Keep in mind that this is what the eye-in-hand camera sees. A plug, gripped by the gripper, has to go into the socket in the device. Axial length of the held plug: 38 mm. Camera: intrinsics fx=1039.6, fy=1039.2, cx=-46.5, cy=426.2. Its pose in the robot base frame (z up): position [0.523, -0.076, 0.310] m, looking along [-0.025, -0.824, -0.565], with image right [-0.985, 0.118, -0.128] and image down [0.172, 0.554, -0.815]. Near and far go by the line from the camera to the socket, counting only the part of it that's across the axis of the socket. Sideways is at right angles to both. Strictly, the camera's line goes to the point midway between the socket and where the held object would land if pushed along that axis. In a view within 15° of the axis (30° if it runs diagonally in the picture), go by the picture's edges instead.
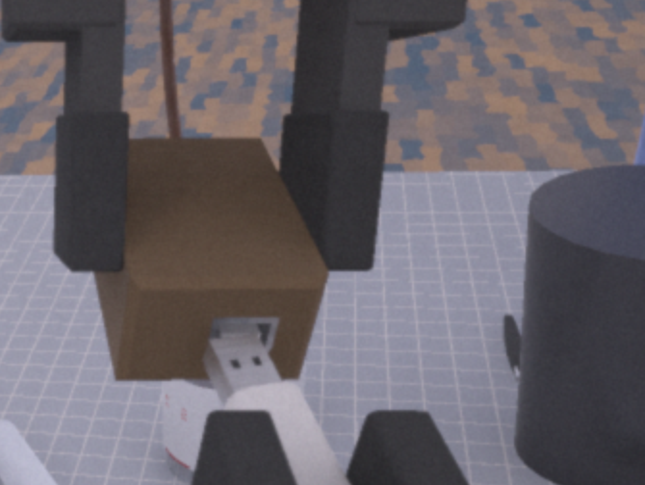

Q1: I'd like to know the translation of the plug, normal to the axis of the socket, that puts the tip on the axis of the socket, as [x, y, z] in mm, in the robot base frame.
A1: [-2.5, 0.3, 0.2]
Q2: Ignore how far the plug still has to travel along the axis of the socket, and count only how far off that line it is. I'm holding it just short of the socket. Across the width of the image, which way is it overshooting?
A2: To the left.
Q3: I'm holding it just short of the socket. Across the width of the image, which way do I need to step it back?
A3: To the right.
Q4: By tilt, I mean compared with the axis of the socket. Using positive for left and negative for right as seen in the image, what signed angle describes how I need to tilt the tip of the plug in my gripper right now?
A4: -6°
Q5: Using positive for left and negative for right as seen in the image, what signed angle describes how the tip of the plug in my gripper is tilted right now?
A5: 6°
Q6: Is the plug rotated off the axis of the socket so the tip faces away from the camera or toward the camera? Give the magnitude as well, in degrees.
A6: 14 deg toward
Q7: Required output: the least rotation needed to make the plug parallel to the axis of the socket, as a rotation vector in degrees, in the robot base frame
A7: [12, -3, -10]
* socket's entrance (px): (240, 342)
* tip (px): (226, 351)
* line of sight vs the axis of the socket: 40 deg
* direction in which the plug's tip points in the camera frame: [-0.20, -0.78, 0.59]
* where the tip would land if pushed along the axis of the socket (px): (224, 344)
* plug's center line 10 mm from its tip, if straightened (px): (240, 391)
